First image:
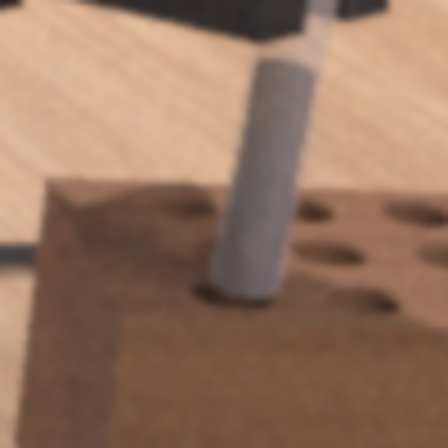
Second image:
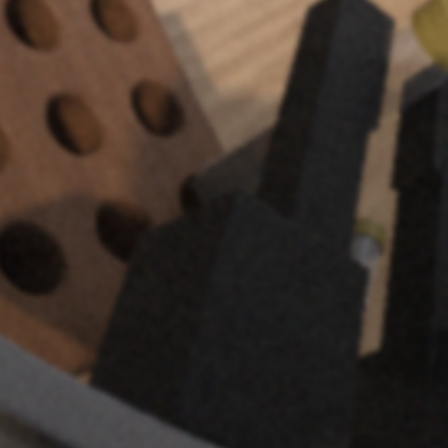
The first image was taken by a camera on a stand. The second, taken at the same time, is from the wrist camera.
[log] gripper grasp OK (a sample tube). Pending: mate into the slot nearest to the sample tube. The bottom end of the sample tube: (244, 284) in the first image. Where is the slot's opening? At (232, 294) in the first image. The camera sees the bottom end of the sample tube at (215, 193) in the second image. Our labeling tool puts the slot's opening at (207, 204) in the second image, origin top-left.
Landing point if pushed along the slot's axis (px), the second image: (208, 197)

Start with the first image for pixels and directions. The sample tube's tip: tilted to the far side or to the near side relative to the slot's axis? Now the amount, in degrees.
2 degrees to the far side
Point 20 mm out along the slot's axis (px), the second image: (274, 166)
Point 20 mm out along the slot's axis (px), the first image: (248, 170)
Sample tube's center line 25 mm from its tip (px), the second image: (304, 136)

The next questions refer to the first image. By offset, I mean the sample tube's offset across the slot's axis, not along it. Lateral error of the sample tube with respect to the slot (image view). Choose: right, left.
Right

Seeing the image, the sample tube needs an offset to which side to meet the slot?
The left

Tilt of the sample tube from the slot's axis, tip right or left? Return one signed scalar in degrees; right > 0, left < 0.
-3

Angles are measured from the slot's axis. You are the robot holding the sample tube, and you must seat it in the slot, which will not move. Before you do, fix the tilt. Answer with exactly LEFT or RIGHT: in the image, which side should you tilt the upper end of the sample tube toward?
LEFT
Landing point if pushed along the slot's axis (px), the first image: (243, 298)

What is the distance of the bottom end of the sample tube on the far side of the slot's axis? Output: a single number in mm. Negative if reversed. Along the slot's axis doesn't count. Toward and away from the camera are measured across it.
-1.1
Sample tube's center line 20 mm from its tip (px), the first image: (268, 162)

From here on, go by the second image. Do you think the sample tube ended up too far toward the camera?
No

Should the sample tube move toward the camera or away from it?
toward
